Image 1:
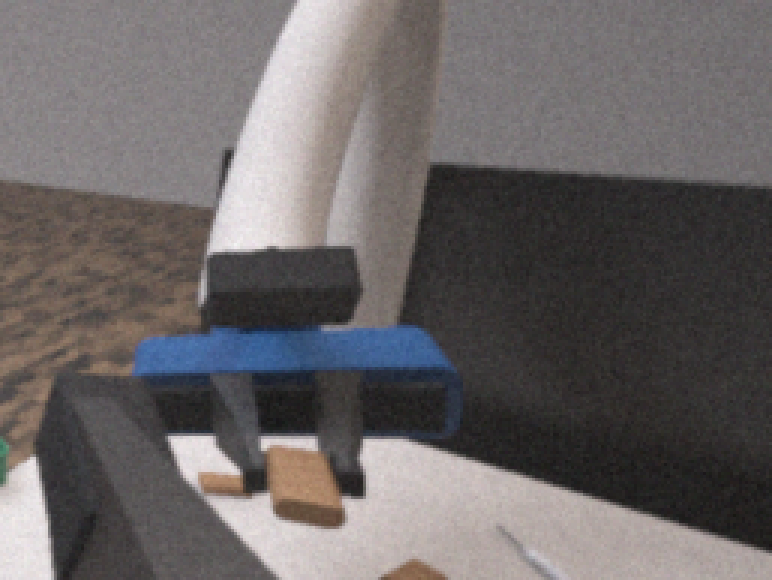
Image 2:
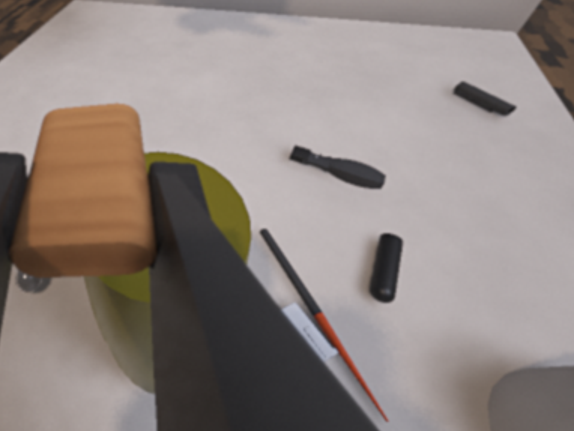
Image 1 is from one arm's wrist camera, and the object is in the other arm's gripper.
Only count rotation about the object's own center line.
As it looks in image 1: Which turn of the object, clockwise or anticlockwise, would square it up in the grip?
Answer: anticlockwise
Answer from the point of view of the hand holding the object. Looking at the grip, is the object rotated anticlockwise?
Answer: yes
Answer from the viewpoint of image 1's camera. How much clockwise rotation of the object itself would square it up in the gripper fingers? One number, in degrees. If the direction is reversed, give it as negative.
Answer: -11
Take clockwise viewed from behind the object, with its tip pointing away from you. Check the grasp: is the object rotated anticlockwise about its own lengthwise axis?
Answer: yes
